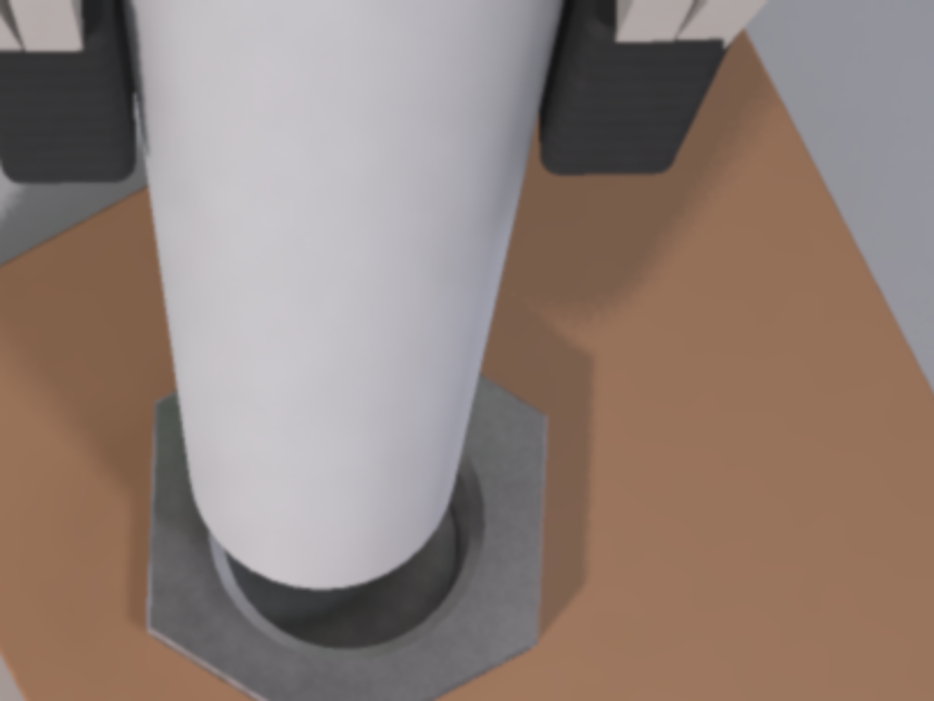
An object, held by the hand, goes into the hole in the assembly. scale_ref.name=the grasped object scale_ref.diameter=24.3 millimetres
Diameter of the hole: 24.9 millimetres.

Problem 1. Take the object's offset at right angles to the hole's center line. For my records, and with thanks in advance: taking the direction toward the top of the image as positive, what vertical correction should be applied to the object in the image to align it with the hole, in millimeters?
-3 mm

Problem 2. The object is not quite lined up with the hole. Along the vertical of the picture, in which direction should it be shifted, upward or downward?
Downward

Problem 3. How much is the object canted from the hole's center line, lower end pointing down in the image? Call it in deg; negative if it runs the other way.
12

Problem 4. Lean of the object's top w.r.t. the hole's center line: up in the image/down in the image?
Up

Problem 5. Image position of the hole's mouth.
(346,522)

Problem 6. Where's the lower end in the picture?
(322,461)

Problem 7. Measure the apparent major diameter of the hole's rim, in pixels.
252 px

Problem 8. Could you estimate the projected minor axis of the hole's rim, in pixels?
249 px

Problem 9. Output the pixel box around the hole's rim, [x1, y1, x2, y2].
[222, 396, 471, 647]

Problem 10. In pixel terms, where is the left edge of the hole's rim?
(221,522)

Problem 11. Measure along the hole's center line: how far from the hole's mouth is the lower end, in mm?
Unclear when looking along the axis: roughly 11 to 30 mm. A side view would settle it.

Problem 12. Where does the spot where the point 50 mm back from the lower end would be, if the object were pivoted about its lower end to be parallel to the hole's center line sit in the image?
(345,303)
